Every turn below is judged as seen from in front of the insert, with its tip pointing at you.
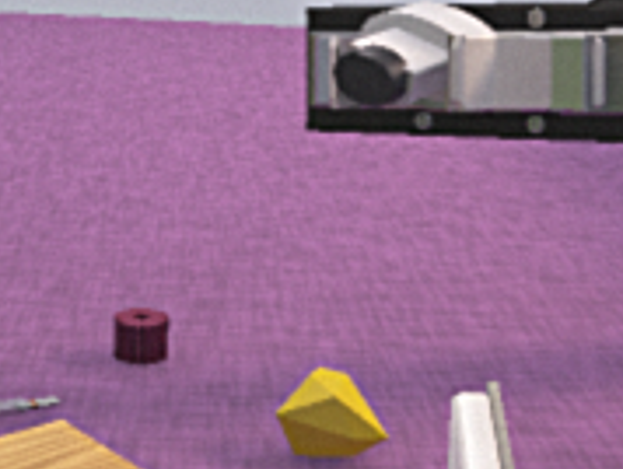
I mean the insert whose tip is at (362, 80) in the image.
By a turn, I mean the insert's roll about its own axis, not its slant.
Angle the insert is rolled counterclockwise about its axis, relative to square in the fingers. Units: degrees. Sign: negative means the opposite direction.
-24
